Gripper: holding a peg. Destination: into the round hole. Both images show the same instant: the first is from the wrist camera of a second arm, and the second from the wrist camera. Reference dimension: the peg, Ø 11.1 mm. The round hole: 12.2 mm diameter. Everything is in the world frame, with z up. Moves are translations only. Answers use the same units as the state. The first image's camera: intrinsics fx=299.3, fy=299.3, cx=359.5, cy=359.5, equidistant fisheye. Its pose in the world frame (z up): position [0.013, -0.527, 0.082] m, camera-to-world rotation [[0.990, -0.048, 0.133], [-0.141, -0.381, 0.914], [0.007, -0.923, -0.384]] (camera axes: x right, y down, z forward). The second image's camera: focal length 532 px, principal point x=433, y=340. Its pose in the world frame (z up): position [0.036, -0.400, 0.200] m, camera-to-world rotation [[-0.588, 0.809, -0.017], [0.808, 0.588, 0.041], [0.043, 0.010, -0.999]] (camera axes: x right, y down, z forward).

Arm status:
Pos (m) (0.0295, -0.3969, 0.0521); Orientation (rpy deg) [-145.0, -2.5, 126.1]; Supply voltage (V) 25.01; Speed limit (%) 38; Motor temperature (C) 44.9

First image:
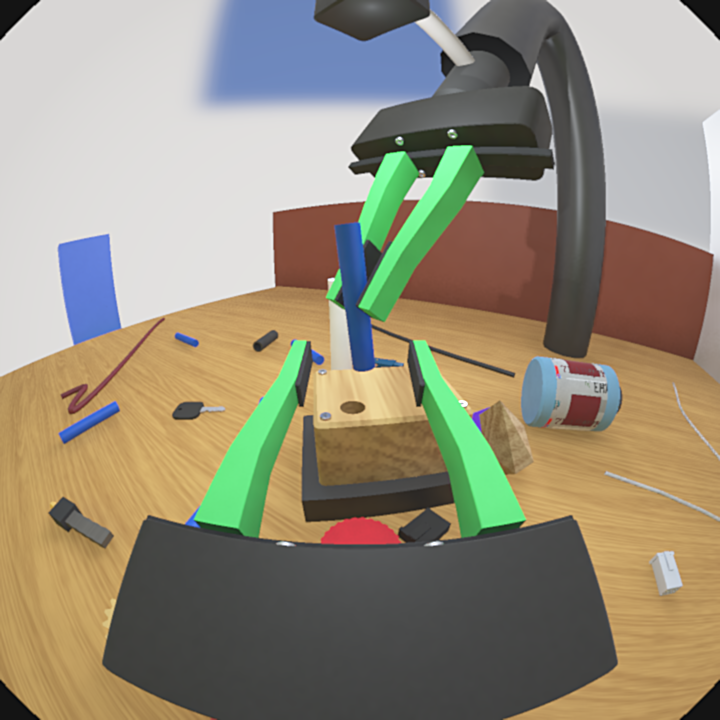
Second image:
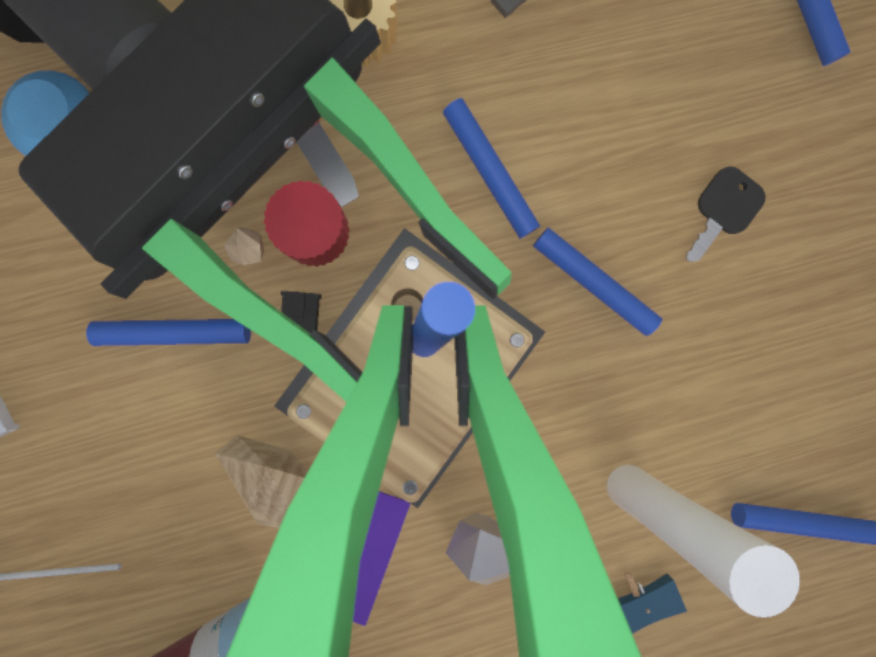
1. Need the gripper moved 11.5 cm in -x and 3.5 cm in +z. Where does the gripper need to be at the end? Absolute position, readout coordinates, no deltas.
(-0.0855, -0.3969, 0.0871)
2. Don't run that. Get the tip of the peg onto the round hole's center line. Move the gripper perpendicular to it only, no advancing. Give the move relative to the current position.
(-0.0070, -0.0120, 0.0000)
